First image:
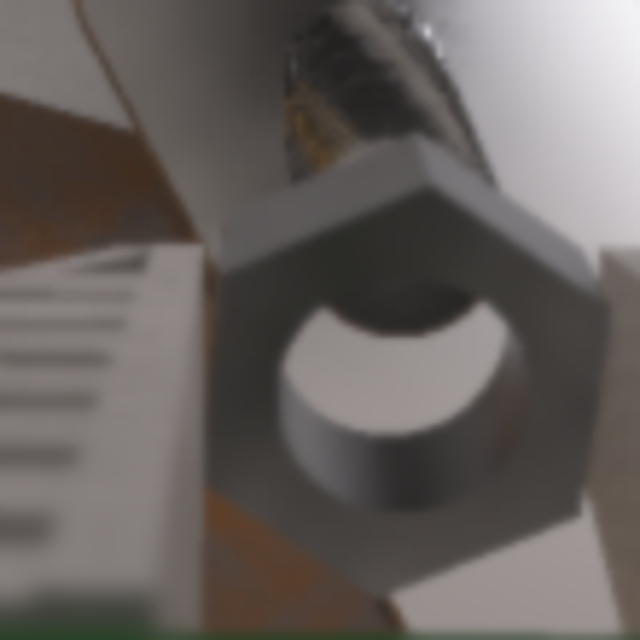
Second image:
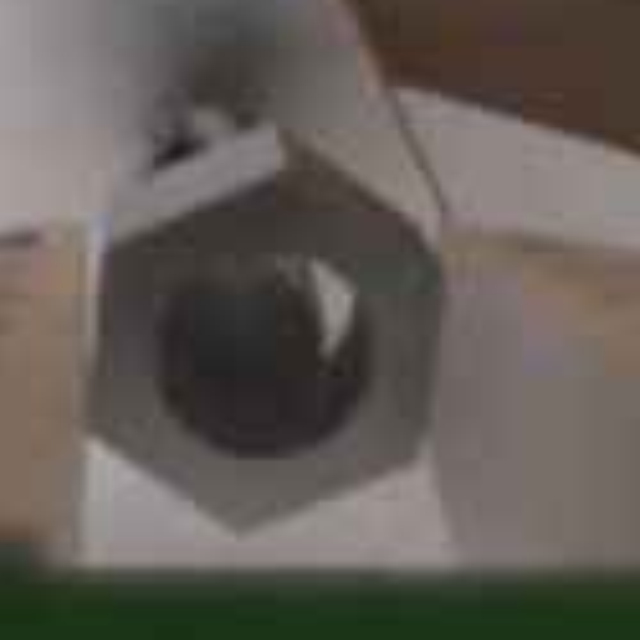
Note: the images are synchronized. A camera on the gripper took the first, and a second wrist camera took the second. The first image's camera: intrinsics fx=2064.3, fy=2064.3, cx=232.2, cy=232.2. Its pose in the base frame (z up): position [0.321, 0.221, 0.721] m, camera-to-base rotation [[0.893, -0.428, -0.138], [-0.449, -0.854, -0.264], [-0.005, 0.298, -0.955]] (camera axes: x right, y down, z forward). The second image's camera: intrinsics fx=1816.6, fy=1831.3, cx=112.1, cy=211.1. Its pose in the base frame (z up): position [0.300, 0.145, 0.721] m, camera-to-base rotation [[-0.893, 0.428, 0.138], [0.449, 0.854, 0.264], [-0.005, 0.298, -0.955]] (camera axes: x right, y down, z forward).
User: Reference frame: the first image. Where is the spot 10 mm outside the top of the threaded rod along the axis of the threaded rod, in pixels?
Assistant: (417, 302)
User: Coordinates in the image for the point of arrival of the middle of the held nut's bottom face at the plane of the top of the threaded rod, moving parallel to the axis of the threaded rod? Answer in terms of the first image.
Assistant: (387, 314)
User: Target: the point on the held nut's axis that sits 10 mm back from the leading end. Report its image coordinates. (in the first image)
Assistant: (404, 396)
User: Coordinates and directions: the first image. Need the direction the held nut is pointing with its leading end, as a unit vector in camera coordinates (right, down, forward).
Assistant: [0.01, -0.30, 0.95]
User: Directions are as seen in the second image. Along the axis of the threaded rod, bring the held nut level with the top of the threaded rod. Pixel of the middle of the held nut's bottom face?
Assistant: (249, 283)
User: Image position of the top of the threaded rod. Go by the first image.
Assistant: (403, 241)
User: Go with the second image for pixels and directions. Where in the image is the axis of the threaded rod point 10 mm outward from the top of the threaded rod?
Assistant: (246, 410)
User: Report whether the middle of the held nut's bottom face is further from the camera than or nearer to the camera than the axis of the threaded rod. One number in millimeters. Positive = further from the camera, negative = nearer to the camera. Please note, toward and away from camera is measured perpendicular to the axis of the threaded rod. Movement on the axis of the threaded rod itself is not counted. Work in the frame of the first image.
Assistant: +3.9
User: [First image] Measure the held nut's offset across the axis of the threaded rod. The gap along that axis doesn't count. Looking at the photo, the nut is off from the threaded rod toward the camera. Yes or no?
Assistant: No
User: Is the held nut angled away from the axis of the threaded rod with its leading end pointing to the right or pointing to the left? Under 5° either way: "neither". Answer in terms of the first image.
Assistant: neither
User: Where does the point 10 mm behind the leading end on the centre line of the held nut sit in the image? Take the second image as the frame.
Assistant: (263, 356)
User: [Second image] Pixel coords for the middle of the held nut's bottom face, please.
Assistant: (251, 295)
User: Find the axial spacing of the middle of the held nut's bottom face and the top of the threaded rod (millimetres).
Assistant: 2.1
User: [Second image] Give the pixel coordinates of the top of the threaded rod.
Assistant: (236, 347)
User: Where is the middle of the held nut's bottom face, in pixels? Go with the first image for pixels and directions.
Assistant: (390, 327)
